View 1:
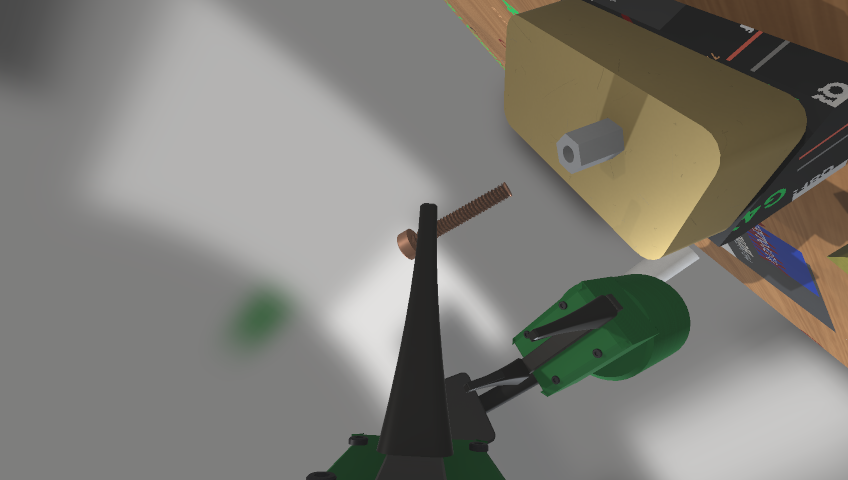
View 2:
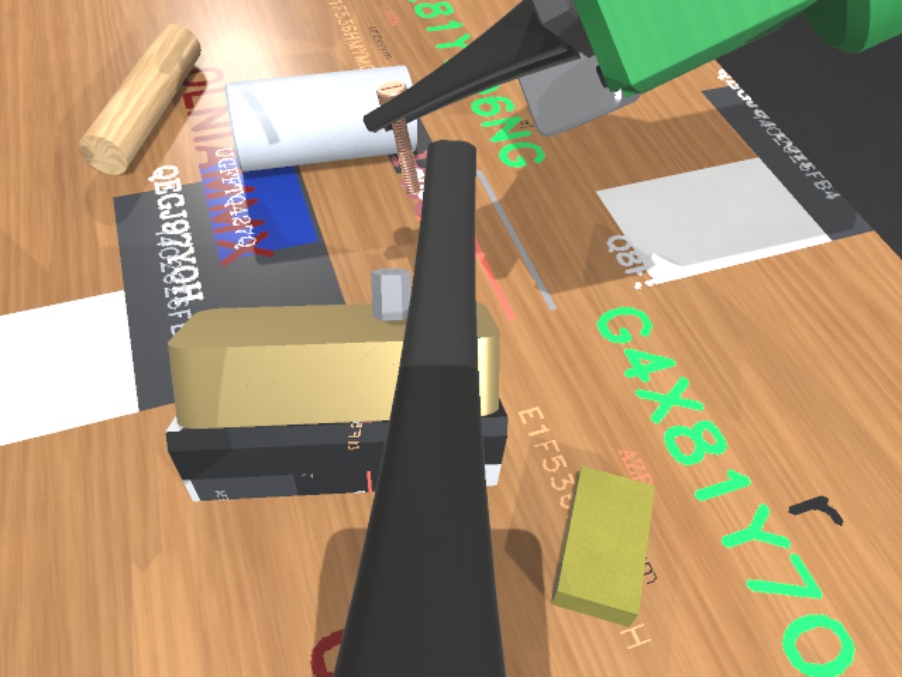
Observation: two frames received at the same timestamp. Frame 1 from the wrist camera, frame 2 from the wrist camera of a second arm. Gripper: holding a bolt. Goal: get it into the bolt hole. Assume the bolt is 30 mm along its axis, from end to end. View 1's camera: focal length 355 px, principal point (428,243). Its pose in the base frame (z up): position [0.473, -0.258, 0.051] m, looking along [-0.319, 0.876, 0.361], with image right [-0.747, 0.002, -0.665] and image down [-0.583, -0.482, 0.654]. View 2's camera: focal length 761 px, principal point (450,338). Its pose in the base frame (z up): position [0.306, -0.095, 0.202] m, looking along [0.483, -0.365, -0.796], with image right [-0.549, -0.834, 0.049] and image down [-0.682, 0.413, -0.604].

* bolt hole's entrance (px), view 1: (568,154)
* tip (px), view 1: (508,188)
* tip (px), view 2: (413,191)
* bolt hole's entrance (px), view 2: (390,271)
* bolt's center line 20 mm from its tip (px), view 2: (399,125)
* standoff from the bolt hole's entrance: 21.5 mm
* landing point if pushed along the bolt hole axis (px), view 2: (415,268)
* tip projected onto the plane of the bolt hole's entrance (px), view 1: (588,158)
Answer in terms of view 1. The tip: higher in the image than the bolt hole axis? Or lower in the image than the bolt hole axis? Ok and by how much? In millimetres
2.8 mm lower
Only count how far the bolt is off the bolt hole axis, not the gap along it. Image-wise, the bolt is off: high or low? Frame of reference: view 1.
Low
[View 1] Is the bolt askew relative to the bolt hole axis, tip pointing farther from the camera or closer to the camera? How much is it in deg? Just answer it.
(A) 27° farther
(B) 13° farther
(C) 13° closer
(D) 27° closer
D
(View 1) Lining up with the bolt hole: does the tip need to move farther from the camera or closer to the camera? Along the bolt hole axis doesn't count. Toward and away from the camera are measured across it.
farther
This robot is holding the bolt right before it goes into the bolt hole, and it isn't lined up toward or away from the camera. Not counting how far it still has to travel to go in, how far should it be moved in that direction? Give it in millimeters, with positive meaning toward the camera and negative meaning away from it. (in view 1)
-7.3 mm
